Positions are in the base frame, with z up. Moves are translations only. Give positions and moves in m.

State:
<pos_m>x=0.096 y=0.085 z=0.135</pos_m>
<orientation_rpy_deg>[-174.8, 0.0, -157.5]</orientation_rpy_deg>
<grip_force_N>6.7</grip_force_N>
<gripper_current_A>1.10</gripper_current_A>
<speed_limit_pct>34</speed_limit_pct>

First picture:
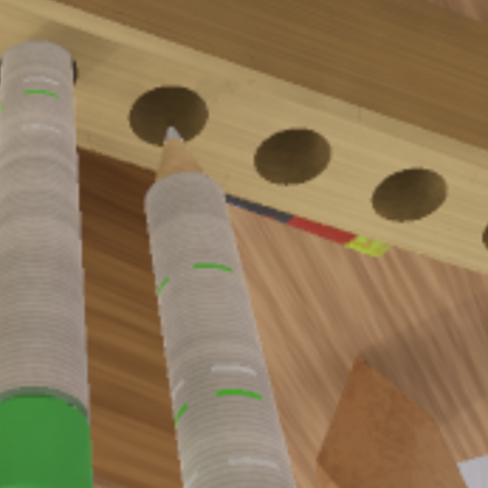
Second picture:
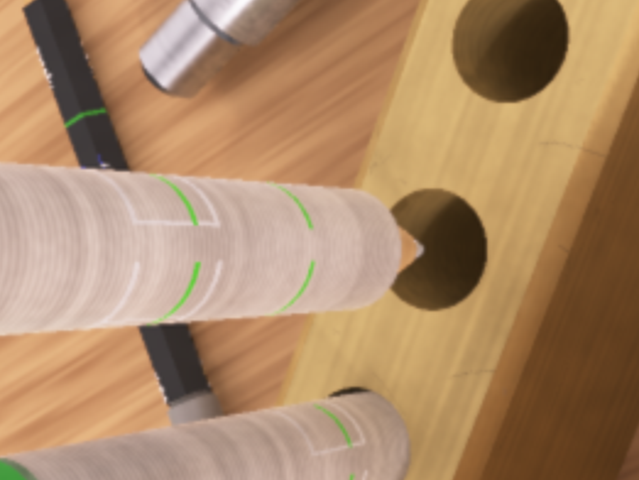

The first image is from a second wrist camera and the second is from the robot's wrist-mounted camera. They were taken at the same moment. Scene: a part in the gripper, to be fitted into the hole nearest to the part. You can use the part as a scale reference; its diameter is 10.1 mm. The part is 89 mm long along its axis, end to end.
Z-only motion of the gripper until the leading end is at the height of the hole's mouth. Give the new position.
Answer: x=0.096 y=0.085 z=0.132
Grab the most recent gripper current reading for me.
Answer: 1.10 A
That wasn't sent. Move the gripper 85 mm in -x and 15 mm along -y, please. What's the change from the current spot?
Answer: x=-0.085 y=-0.015 z=0.000
